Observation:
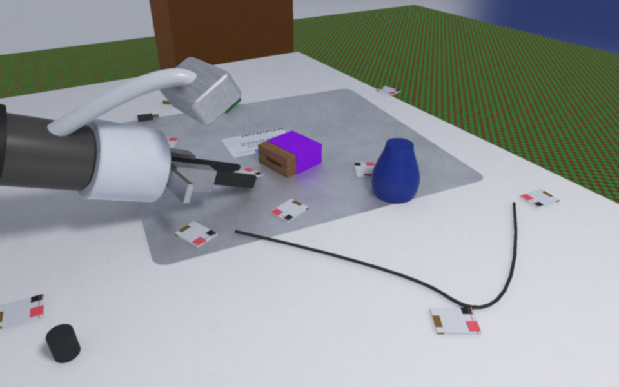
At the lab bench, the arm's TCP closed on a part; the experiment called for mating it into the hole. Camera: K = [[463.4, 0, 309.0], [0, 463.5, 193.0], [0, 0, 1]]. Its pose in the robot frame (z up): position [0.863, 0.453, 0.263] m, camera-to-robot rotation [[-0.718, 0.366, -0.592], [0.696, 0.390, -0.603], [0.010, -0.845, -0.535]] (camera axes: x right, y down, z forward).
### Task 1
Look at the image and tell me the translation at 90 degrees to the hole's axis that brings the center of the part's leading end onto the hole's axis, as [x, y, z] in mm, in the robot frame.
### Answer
[0.0, 0.1, 2.0]
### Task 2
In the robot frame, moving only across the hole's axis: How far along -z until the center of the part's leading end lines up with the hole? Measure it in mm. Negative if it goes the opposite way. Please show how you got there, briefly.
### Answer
Move down in the image ≈ -1.6 mm, along [0.00, 0.58, -0.82]
Move farther from the camera ≈ -1.2 mm, along [0.00, -0.82, -0.58]
z: -1.6 × -0.82 + -1.2 × -0.58 = 2.0 mm
Answer: -2.0
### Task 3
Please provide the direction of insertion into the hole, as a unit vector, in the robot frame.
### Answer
[-1.00, 0.00, 0.00]
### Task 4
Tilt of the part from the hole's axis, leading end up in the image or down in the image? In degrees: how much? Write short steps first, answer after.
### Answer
Leading end at [255, 171]
10 mm back along its center line: [249, 173]
If it were straight, that would be at [248, 174]
The difference has a component of 0.6 px up in the image
At about 0.92 px/mm, that's 0.6 / 0.92 = 0.7 mm
Its tail end leans asin(0.7 / 10) = 4° that way, so its leading end points down in the image
Answer: down, 4°
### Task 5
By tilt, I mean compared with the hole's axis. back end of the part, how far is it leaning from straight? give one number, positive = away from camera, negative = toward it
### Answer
-11°
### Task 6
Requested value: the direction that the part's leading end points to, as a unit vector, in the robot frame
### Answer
[-0.98, -0.11, -0.16]
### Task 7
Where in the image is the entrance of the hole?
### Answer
[273, 161]
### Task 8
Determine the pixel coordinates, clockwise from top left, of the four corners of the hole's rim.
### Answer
[266, 156], [281, 164], [281, 167], [266, 159]
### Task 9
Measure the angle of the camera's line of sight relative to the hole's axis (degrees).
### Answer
56°
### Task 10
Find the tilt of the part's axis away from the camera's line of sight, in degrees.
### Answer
48°
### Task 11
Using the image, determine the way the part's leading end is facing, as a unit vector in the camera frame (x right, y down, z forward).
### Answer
[0.62, -0.26, 0.74]
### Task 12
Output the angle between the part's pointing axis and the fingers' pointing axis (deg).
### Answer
20°
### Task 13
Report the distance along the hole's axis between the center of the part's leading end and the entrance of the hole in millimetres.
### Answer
25.8 mm
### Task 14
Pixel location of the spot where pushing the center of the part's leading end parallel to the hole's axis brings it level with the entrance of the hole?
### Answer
[273, 163]
